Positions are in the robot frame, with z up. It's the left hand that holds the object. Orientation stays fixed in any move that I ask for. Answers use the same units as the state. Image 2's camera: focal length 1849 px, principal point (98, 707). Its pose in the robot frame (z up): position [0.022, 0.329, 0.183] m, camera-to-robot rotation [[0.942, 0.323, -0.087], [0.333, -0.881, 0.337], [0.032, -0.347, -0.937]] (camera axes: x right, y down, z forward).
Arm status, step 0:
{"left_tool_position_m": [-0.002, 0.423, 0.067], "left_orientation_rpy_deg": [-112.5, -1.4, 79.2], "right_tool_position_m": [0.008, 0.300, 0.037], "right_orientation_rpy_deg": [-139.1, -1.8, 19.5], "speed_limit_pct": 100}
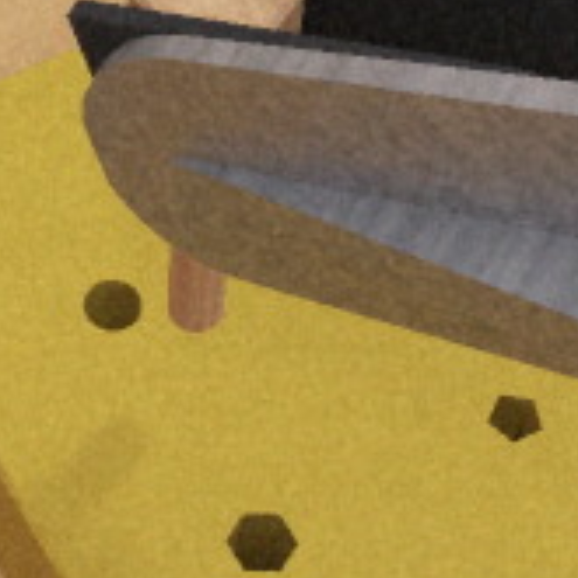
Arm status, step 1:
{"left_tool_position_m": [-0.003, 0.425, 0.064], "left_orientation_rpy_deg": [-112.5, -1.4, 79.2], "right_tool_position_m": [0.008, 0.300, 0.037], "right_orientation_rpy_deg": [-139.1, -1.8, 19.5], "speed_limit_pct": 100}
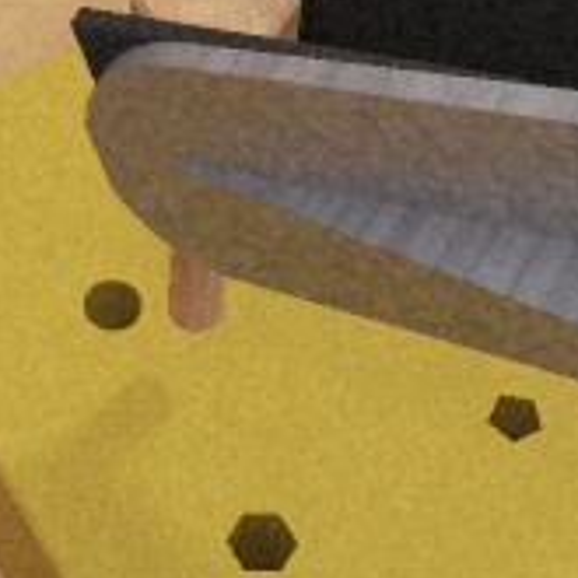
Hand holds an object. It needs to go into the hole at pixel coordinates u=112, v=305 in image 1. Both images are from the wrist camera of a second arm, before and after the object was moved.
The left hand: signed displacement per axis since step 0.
[-0.001, 0.002, -0.003]
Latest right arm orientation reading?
[-139.1, -1.8, 19.5]
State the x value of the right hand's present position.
0.008 m
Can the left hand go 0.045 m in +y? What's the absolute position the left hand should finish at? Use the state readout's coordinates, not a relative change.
[-0.003, 0.470, 0.064]
